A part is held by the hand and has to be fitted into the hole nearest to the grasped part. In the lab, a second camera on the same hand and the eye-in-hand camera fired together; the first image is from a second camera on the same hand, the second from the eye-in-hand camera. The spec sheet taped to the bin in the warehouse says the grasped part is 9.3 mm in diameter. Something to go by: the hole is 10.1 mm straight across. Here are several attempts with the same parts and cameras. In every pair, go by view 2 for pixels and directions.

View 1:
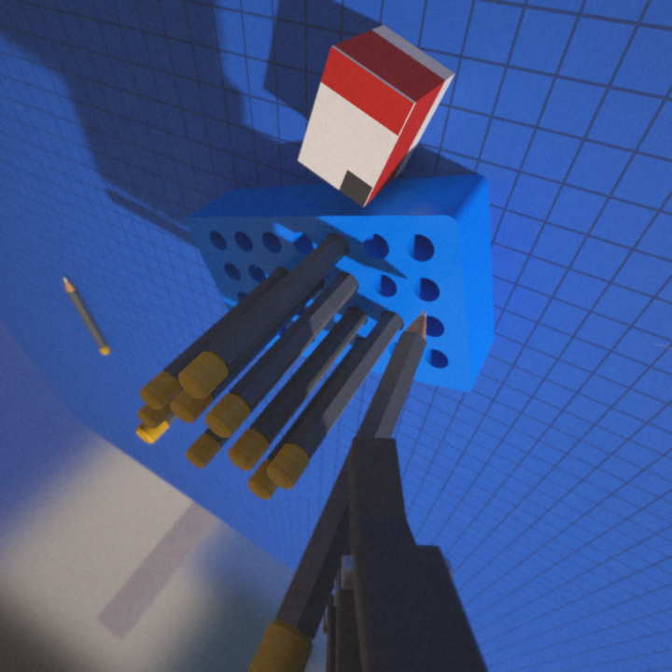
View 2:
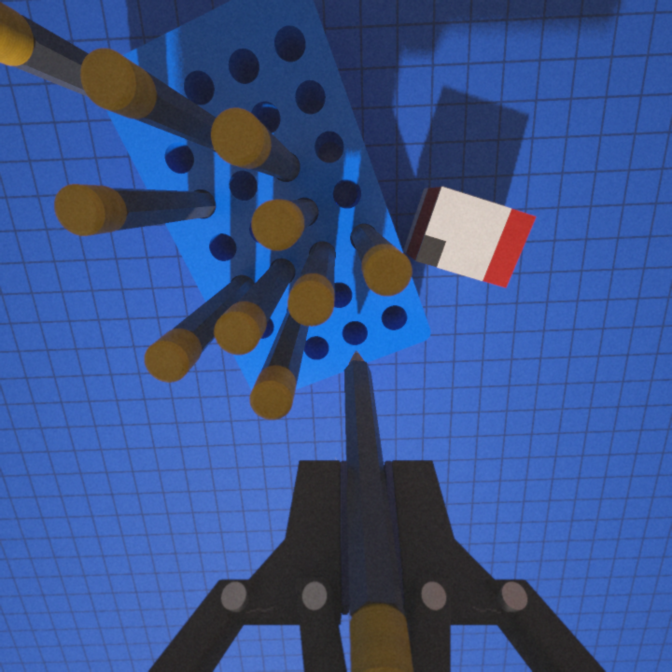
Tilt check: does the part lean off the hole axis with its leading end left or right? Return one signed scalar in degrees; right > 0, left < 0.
1.4
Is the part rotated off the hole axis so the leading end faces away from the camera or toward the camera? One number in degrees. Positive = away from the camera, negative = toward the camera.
-7.2
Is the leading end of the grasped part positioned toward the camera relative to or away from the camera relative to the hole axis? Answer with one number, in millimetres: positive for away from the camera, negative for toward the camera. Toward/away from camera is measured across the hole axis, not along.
3.8
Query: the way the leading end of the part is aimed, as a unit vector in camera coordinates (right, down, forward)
[0.01, -0.43, 0.90]
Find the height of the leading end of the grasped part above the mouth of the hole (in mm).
10.3

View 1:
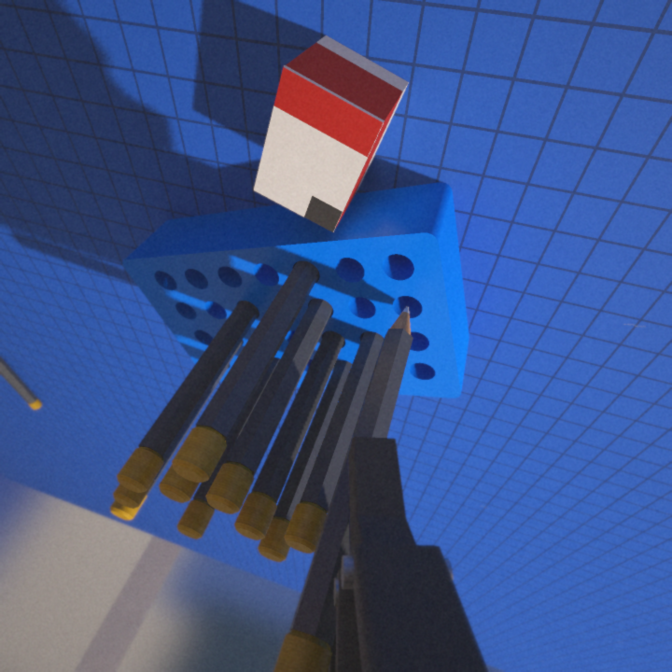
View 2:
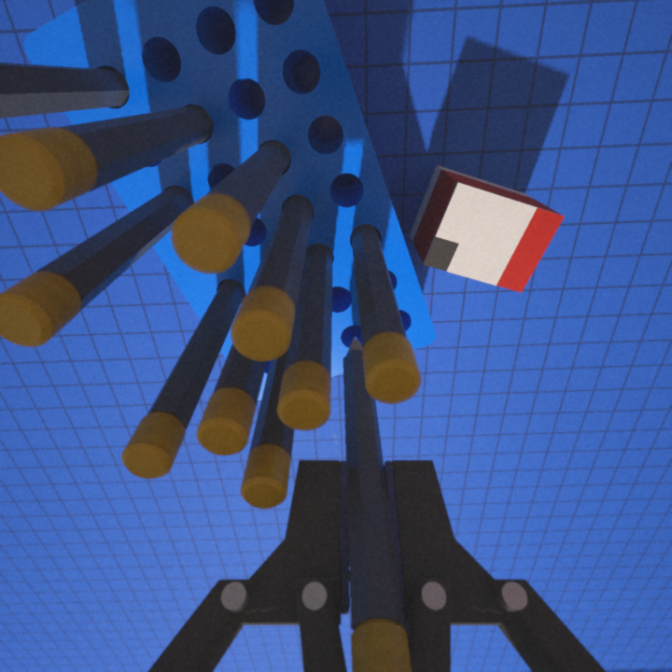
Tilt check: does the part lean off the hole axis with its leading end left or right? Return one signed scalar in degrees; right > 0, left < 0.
-0.1
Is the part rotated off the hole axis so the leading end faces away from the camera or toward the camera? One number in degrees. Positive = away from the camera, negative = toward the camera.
-0.3
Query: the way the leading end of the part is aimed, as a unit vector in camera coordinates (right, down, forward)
[0.00, -0.52, 0.86]
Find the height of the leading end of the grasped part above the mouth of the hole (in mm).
0.3

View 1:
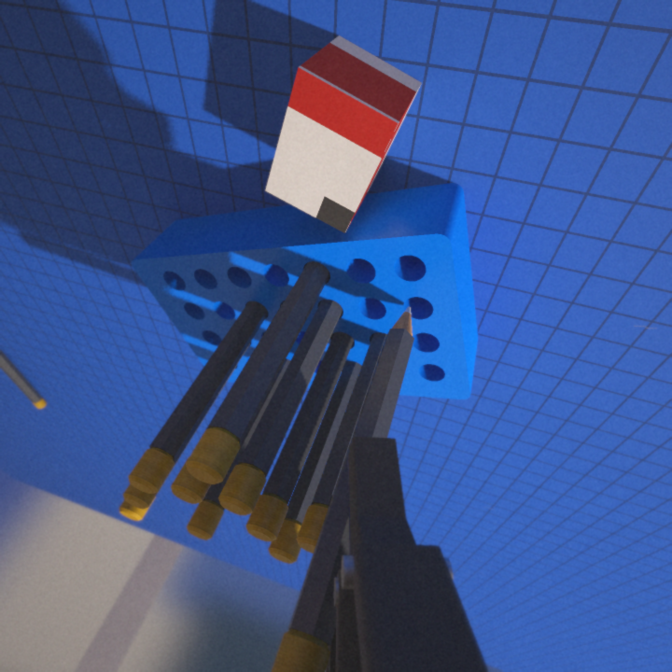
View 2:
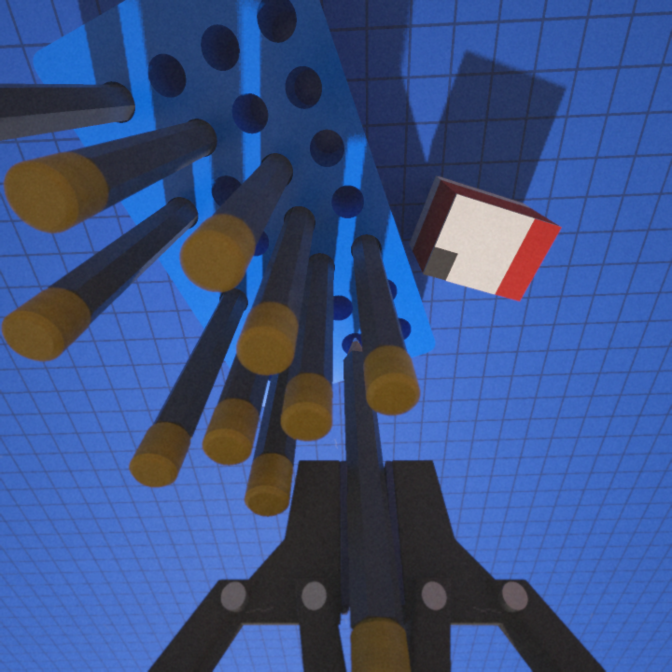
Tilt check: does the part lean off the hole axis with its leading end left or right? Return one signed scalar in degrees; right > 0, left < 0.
0.0
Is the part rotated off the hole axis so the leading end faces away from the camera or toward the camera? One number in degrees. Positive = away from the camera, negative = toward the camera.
0.0
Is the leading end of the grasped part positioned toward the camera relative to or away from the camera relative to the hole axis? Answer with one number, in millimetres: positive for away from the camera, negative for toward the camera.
-3.0
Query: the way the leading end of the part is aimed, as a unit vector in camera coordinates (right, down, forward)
[0.00, -0.51, 0.86]
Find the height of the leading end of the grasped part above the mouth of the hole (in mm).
0.8

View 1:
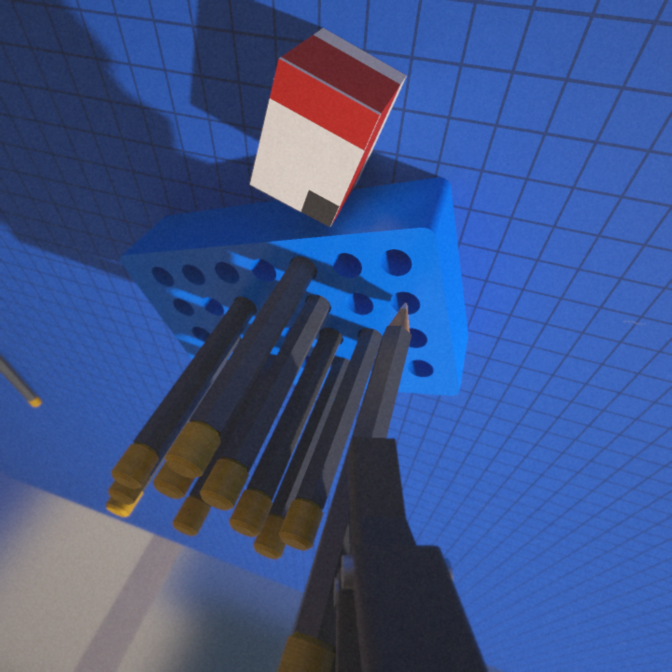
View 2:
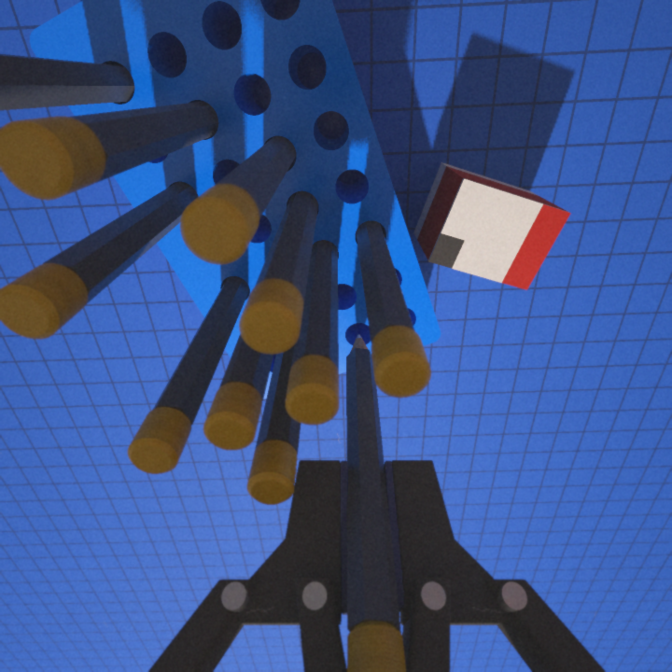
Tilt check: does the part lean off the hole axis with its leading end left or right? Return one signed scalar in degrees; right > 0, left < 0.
1.2
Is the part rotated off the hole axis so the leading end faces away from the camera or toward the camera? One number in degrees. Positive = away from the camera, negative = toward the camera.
-1.3
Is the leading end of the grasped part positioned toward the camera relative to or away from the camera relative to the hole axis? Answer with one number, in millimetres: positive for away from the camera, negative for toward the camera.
0.2
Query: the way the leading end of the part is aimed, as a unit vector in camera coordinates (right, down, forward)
[0.02, -0.53, 0.85]
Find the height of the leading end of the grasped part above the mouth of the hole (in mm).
0.2
